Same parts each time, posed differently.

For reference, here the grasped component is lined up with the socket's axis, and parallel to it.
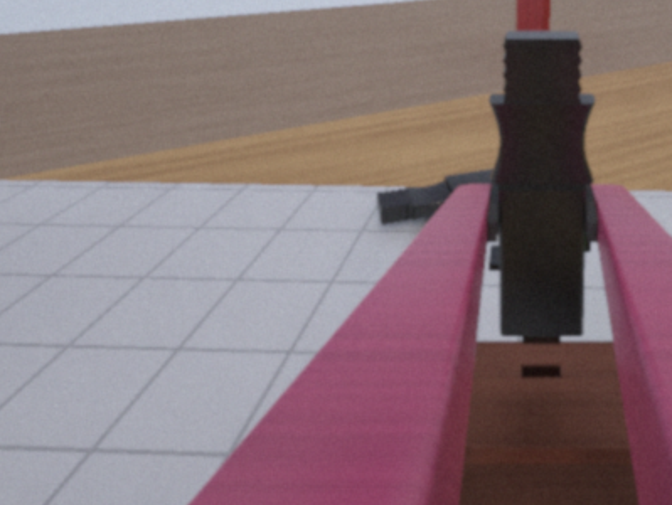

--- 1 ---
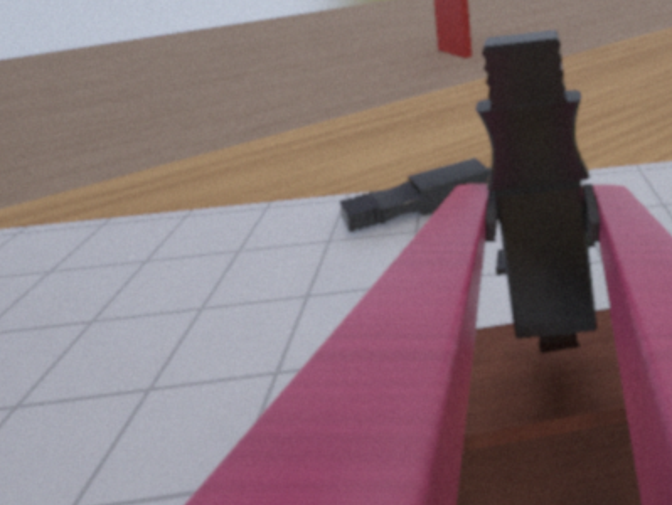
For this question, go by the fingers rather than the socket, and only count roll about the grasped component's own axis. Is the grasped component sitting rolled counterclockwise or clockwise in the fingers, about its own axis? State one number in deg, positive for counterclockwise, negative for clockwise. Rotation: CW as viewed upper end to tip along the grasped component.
0
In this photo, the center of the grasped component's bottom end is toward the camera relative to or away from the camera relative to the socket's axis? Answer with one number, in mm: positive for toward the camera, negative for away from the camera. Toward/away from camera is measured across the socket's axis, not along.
+1.6
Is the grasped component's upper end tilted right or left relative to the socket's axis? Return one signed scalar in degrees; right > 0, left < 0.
-4
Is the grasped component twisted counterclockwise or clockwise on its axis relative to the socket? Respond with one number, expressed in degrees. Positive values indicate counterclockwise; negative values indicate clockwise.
-9
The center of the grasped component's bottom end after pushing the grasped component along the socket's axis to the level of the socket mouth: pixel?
[558, 349]

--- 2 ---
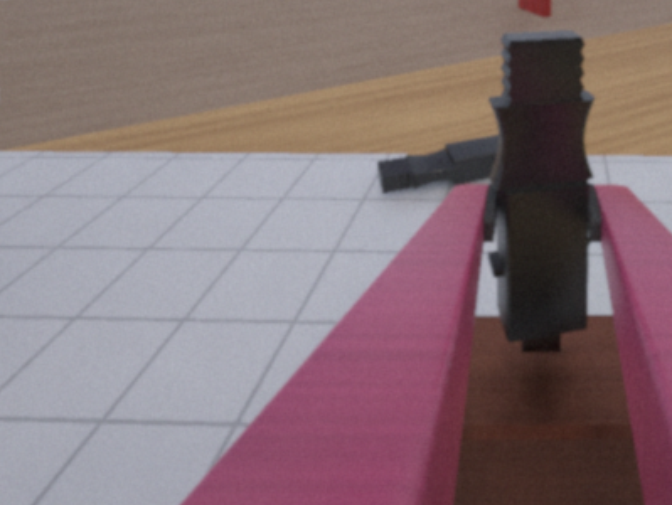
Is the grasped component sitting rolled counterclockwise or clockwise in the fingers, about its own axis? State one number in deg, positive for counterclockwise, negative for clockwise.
+14
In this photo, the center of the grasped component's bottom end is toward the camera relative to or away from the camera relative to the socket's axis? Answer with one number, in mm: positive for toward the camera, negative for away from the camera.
+1.4
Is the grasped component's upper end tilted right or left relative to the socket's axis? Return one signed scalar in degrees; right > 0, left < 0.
+1
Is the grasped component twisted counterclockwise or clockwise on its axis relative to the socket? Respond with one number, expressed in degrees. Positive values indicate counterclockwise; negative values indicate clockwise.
+14
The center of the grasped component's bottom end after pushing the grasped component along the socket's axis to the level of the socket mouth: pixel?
[541, 350]

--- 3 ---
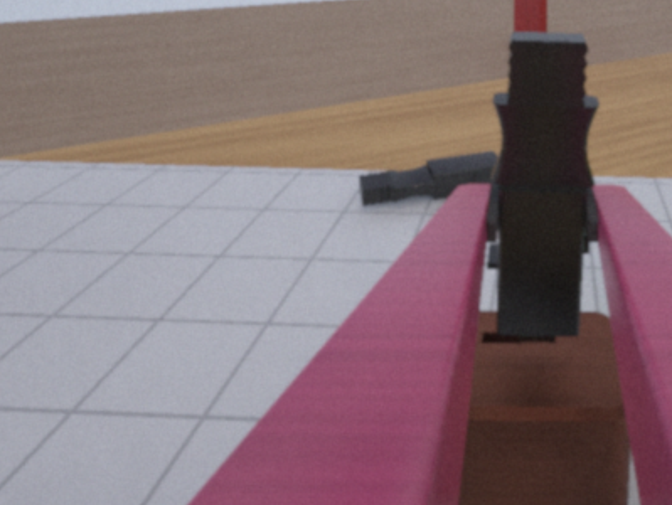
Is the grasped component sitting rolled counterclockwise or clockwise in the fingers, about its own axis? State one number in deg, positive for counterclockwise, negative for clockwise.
0
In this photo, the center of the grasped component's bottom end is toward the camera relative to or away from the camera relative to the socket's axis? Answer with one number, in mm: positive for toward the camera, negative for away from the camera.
+5.7
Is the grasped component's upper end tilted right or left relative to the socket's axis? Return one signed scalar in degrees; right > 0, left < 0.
+1
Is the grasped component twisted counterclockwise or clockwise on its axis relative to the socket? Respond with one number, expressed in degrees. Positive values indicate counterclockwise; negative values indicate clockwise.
0
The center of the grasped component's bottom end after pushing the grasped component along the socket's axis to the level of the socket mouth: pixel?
[536, 356]

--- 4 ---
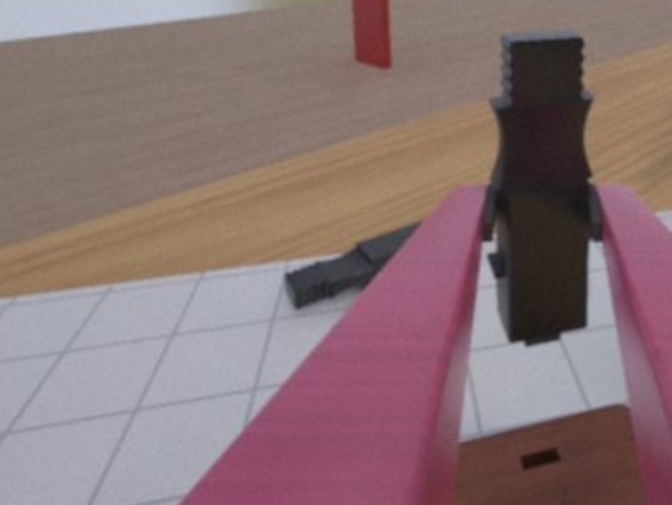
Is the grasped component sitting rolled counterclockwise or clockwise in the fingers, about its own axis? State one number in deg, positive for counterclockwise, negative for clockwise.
+16
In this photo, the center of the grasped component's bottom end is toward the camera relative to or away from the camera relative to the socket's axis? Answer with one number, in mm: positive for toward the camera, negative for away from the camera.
0.0
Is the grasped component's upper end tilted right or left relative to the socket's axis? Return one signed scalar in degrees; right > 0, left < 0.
0
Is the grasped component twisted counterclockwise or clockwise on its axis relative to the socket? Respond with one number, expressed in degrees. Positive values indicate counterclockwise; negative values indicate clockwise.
0
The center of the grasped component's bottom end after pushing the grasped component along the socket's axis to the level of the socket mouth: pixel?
[540, 458]

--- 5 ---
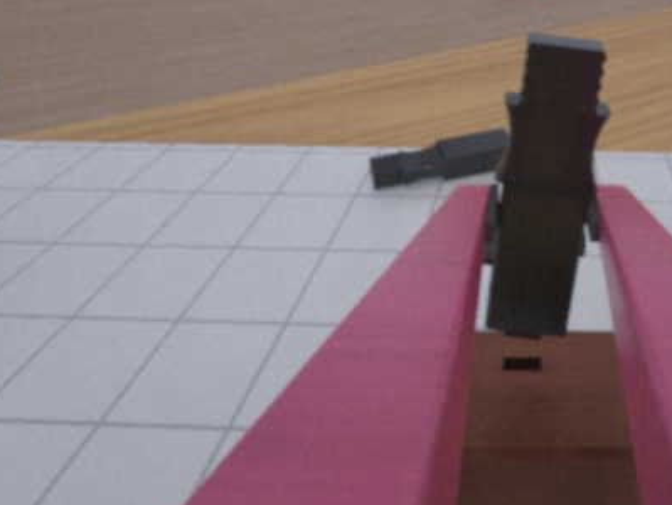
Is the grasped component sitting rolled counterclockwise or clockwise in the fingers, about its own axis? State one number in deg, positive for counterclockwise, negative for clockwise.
0
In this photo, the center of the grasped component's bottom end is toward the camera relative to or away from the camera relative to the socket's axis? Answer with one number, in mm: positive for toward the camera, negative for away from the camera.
+1.3
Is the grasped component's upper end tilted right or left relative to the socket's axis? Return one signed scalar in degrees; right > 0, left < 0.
+8
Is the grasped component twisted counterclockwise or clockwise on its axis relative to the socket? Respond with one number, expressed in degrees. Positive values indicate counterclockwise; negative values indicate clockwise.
0
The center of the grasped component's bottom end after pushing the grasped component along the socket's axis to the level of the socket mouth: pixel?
[522, 368]

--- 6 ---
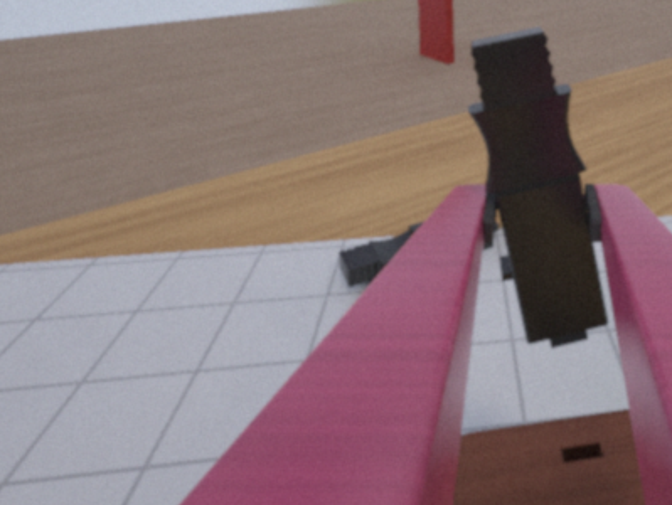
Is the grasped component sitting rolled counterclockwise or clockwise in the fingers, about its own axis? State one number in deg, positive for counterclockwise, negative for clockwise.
+6
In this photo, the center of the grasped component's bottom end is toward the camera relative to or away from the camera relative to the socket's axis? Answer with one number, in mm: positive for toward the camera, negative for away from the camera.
-2.7
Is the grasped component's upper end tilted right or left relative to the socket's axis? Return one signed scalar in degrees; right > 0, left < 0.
-11
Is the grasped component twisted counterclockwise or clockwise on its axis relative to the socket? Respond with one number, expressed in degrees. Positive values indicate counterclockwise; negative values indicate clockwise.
-4
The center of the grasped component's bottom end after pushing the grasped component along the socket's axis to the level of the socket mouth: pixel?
[567, 439]

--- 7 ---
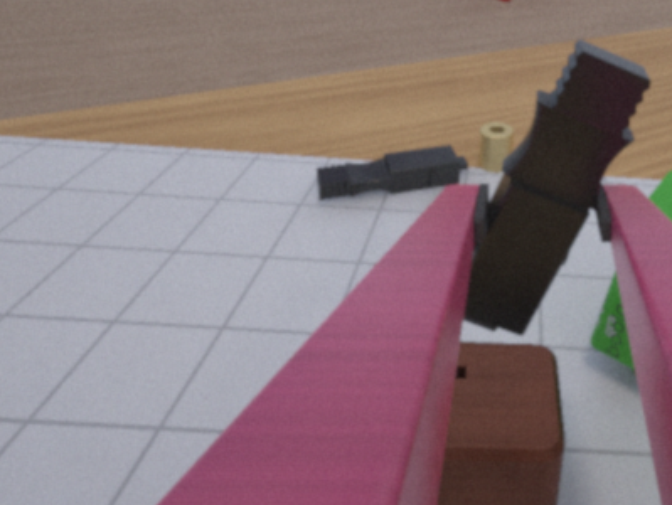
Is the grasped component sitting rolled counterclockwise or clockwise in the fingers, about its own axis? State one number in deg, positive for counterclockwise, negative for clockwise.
0
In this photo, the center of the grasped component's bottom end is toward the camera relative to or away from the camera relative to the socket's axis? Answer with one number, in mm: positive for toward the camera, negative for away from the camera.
+8.5
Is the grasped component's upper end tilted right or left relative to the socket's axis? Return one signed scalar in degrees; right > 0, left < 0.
+20
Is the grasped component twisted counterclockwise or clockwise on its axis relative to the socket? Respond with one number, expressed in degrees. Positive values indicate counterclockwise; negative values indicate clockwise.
-3
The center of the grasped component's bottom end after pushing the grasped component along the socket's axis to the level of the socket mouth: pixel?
[472, 403]
